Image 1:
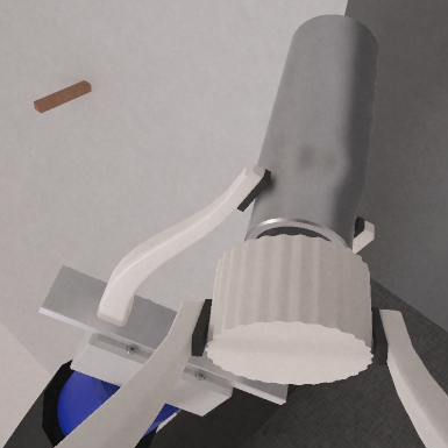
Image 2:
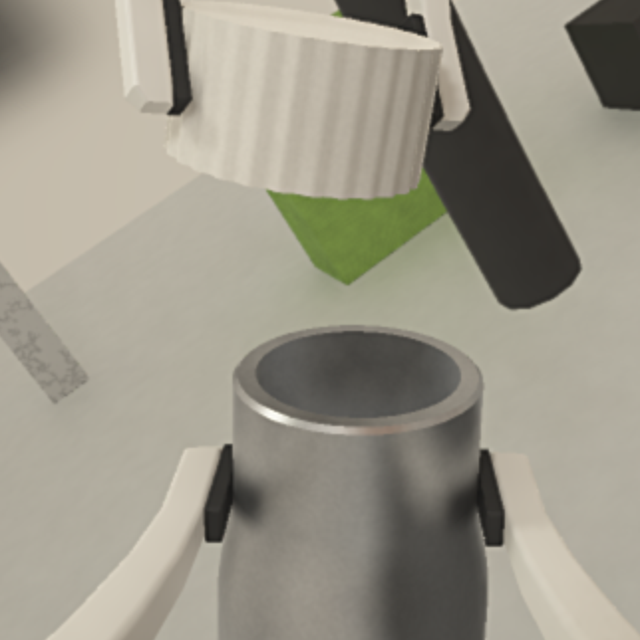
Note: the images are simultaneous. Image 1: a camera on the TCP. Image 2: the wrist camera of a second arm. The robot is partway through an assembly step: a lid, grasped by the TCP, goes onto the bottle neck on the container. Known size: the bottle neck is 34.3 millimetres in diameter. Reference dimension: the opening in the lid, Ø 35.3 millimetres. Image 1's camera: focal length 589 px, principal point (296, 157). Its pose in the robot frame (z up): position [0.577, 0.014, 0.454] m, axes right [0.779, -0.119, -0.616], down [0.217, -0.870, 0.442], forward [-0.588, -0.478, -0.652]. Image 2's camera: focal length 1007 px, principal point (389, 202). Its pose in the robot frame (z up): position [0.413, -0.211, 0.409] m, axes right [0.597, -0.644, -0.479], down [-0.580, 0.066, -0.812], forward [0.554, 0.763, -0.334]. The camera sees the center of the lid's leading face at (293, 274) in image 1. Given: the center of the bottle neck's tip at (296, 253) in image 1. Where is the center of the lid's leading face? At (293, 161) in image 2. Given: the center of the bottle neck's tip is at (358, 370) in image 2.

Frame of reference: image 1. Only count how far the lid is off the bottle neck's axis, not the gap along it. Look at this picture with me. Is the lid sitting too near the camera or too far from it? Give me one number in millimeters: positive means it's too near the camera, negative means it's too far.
+25.9 mm

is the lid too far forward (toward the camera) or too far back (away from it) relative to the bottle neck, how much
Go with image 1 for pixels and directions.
too far forward, 25.9 mm

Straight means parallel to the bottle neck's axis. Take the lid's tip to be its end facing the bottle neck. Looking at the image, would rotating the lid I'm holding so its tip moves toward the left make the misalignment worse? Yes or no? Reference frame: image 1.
Yes

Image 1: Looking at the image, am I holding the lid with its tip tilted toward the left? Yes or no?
Yes

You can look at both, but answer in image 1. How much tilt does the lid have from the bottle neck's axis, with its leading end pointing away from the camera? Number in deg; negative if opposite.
-3

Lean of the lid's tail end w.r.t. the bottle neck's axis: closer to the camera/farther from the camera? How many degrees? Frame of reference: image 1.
Farther, 3°
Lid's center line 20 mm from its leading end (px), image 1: (289, 351)
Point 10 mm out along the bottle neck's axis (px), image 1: (291, 280)
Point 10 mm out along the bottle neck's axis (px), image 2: (360, 302)
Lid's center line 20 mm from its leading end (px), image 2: (312, 31)
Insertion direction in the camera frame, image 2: [-0.03, 0.97, 0.26]
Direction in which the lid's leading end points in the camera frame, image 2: [-0.16, 0.95, 0.25]
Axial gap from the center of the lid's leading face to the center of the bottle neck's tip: 23.9 mm
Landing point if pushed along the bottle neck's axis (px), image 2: (293, 306)
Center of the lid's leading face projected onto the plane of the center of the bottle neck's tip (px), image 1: (306, 203)

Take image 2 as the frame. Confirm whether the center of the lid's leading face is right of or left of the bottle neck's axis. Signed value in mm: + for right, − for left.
-9.8
